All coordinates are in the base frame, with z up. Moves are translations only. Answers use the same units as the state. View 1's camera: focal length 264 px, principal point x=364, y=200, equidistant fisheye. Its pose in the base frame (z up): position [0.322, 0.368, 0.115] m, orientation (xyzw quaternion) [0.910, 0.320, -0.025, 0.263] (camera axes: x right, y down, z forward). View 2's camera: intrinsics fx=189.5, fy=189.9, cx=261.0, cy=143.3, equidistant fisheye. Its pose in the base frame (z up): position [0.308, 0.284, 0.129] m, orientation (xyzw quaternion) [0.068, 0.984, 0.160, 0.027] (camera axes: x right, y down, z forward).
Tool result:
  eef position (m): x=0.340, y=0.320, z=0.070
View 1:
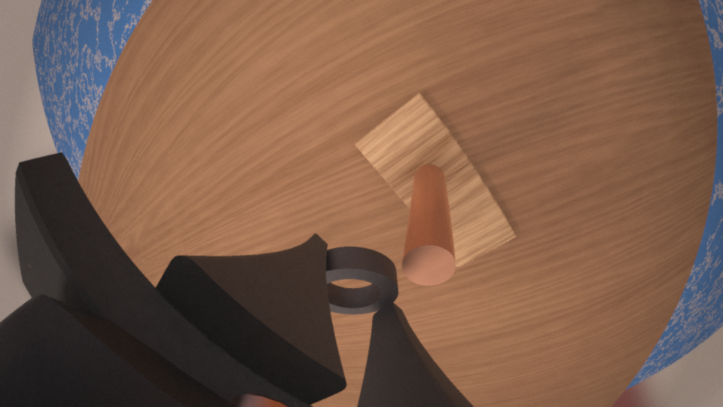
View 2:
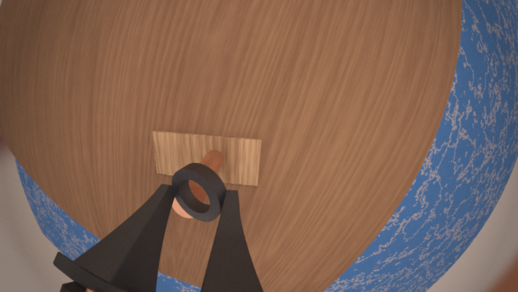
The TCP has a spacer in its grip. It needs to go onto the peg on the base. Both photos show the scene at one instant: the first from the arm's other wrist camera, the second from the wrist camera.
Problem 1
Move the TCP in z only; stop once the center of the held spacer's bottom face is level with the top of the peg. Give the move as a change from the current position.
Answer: x=0.000, y=0.000, z=-0.005
